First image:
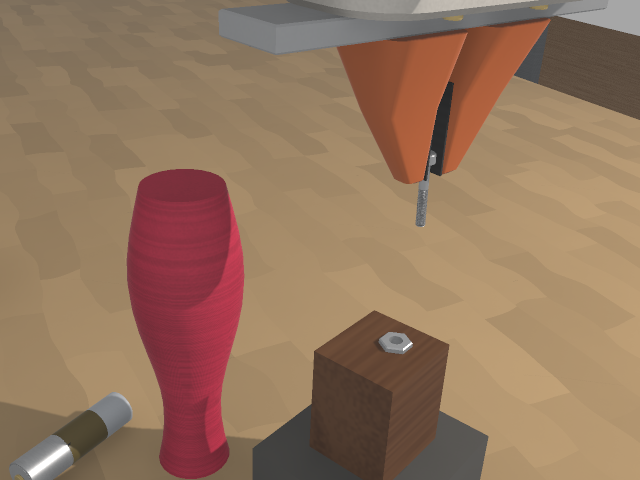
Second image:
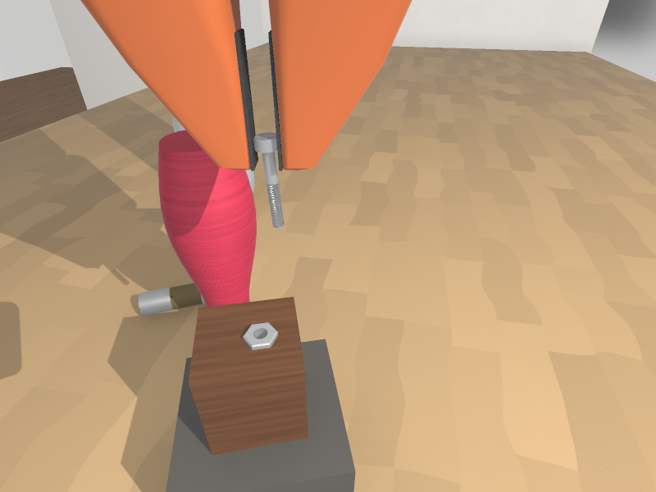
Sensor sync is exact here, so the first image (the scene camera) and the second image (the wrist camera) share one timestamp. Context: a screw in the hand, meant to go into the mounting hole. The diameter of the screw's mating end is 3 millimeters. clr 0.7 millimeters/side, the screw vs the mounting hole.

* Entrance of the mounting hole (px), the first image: (395, 340)
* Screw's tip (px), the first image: (420, 224)
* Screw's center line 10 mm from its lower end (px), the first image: (422, 194)
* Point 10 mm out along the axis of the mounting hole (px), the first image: (398, 313)
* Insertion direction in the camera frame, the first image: [-0.05, 0.89, 0.45]
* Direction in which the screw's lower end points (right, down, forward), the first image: [-0.01, 0.88, 0.48]
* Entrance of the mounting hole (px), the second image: (260, 333)
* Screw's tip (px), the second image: (278, 225)
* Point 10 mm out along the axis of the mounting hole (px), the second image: (256, 309)
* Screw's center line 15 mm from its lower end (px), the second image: (270, 170)
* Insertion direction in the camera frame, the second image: [0.00, 0.82, 0.57]
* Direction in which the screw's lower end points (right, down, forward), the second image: [0.05, 0.82, 0.57]
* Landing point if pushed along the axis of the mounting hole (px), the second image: (287, 327)
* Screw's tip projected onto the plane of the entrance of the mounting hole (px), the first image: (407, 328)

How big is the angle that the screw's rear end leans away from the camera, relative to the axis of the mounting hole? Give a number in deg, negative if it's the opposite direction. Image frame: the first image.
-2

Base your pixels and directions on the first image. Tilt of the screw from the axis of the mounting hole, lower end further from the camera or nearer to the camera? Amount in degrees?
2 degrees further

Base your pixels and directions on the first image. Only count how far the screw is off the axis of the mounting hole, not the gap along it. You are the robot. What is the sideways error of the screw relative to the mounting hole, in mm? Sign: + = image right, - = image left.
+3.3 mm

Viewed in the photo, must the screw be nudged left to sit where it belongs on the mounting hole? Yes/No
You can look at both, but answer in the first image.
Yes

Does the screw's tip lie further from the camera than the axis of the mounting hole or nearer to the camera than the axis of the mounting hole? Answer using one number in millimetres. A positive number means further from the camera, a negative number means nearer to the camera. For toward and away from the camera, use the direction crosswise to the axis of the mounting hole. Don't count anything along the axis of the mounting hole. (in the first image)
7.7

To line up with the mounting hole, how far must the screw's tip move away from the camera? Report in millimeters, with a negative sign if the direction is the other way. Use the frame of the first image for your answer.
-7.7

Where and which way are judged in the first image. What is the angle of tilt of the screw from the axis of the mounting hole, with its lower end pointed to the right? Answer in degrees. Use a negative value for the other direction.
2
